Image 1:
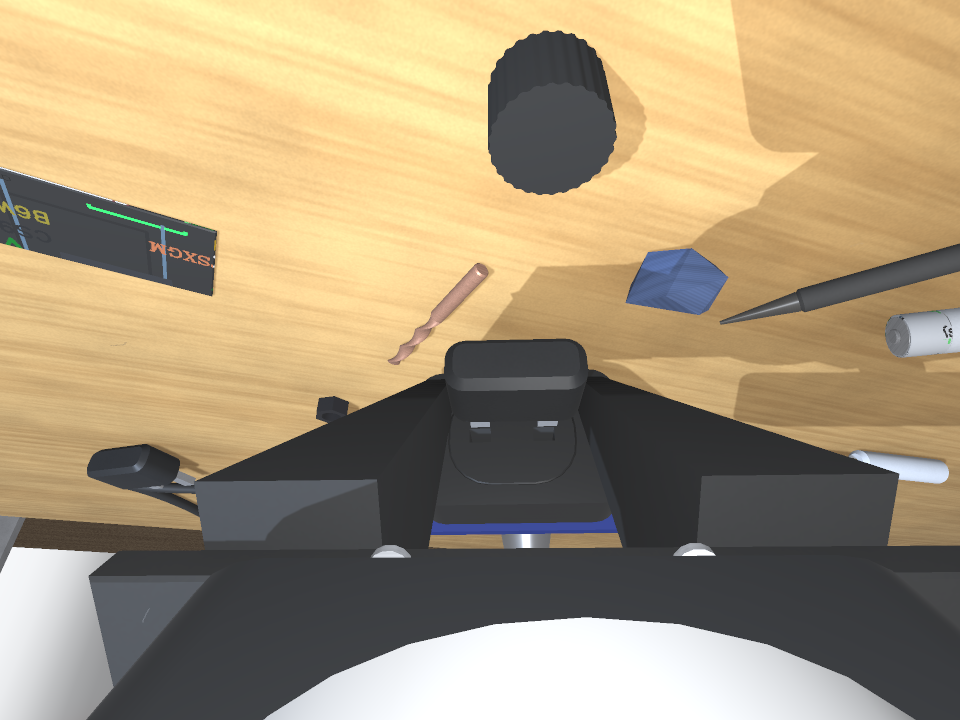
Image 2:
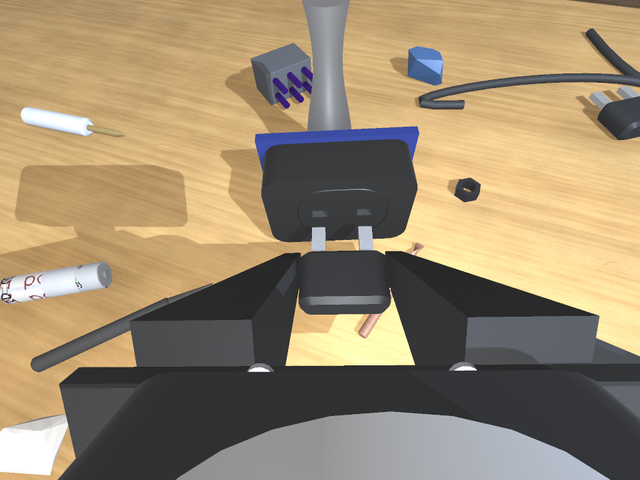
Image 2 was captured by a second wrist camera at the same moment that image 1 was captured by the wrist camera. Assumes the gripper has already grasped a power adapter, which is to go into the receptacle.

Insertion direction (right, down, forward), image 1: [0.07, 0.52, 0.85]
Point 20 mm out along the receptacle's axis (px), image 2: (344, 247)
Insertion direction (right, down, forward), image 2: [-0.02, -0.85, 0.53]
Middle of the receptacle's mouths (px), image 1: (511, 434)
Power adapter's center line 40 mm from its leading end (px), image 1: (515, 362)
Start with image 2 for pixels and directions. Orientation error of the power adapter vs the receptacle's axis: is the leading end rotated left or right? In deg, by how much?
Right, 1°
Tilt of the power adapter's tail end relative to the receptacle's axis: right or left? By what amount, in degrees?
Left, 1°
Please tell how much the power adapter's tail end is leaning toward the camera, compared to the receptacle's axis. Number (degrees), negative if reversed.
2
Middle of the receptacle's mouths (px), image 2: (342, 212)
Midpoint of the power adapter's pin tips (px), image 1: (513, 421)
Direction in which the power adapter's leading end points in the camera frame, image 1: [0.04, 0.50, 0.87]
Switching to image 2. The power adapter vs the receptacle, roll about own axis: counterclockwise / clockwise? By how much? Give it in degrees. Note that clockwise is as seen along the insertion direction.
0°
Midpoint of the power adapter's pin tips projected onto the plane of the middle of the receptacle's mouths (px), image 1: (513, 432)
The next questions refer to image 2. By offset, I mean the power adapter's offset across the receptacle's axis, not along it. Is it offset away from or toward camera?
Away
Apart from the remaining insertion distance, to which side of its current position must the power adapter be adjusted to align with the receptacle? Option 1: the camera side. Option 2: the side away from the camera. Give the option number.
1
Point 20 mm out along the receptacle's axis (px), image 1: (510, 409)
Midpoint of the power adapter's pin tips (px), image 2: (341, 228)
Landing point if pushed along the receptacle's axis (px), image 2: (340, 214)
